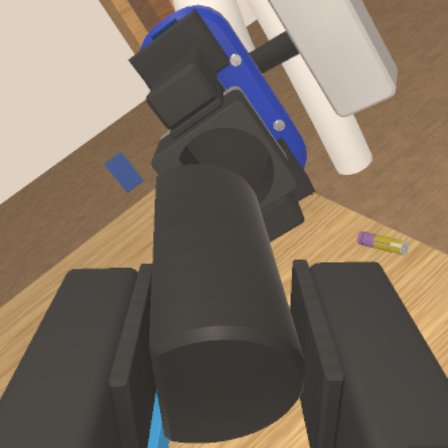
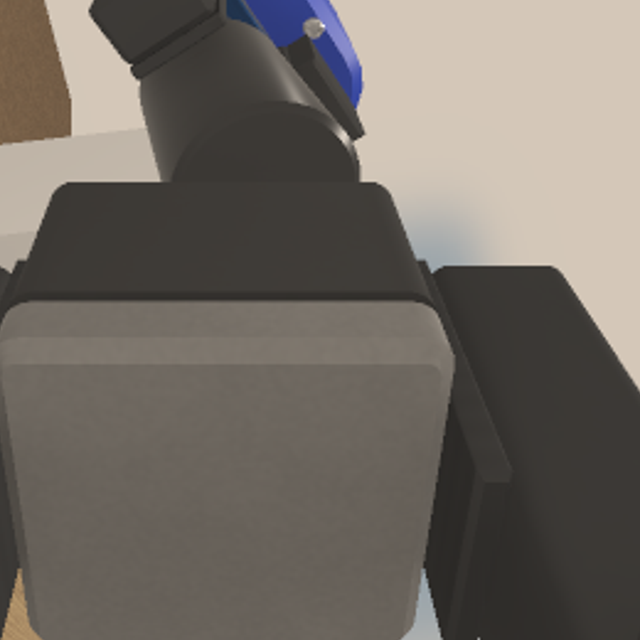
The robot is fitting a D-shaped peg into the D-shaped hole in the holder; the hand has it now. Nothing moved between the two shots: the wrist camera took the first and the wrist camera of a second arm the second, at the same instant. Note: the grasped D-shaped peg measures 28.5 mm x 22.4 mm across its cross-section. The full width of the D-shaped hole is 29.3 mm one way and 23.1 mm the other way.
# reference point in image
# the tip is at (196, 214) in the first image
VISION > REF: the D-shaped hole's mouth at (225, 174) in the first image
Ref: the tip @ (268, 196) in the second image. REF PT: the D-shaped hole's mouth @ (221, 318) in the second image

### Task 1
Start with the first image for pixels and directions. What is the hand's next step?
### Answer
Tilt the D-shaped peg's rear end 6° left and 9° to the near side, pivoting on its tip. Roll it 34° counterclockwise, as seen from its rear end. Shift the D-shaped peg 7 mm right and 3 mm to the far side. Then push it straight in.

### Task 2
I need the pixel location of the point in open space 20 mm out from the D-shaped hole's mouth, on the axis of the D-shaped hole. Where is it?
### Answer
(226, 204)

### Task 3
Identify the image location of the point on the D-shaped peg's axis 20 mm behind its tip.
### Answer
(202, 278)

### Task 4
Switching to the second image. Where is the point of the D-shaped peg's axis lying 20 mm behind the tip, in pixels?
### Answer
(239, 138)

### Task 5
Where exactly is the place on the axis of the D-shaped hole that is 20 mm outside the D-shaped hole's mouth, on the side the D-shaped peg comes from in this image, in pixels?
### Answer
(221, 217)

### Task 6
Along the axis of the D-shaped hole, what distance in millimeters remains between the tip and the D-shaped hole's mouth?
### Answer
32 mm

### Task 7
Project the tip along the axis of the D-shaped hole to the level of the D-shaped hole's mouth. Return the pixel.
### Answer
(285, 347)

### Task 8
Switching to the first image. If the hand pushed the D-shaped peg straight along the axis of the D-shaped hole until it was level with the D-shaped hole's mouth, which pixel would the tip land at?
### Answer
(201, 164)
